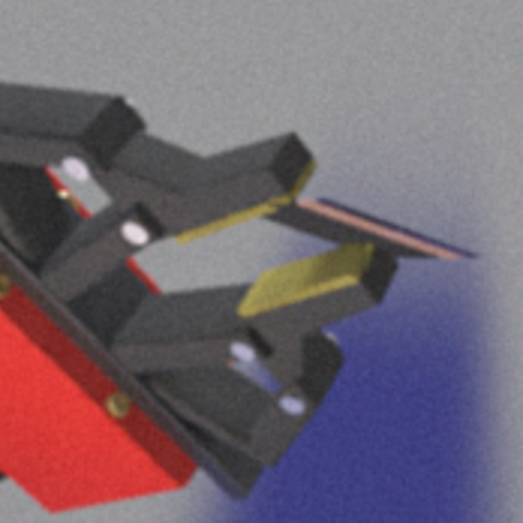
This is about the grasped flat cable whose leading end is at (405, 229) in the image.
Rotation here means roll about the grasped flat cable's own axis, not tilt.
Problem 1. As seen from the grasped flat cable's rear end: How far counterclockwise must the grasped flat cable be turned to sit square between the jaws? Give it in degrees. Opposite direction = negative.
29

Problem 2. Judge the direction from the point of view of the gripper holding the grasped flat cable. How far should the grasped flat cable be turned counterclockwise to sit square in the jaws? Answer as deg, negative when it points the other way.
29

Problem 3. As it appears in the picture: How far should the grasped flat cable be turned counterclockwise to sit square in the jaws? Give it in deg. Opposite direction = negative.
-29
